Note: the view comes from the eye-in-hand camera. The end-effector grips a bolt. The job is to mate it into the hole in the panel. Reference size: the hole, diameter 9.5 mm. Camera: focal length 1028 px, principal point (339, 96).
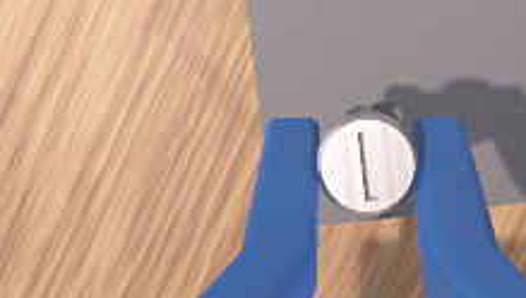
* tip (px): (362, 124)
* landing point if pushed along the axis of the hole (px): (359, 104)
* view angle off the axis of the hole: 6.8°
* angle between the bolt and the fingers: 28.8°
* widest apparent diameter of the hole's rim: 39 px
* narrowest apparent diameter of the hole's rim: 39 px
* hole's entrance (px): (383, 121)
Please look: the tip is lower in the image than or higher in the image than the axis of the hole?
higher
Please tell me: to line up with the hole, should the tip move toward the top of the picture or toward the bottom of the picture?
down
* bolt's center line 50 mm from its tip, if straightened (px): (368, 161)
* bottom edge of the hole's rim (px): (383, 140)
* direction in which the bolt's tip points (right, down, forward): [0.01, -0.09, 1.00]
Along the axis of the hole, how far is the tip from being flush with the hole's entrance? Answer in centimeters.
Unclear when looking along the axis: roughly 2.30 to 4.90 cm. A side view would help.
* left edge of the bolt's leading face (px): (343, 124)
